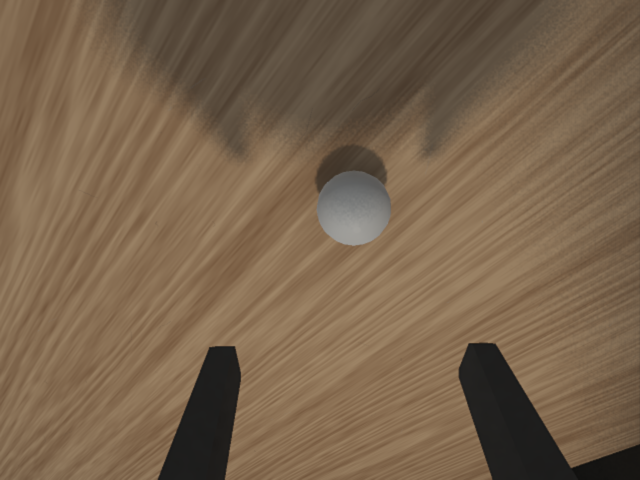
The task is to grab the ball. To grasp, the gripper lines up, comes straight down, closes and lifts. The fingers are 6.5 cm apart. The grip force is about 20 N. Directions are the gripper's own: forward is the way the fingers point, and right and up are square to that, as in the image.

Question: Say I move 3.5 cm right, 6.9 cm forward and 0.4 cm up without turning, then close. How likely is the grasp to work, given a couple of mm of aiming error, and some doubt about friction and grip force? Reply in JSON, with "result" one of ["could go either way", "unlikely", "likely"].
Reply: {"result": "unlikely"}

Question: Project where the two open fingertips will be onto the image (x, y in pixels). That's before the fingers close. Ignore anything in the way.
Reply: [345, 213] and [497, 212]

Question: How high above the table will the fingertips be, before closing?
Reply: 2.0 cm
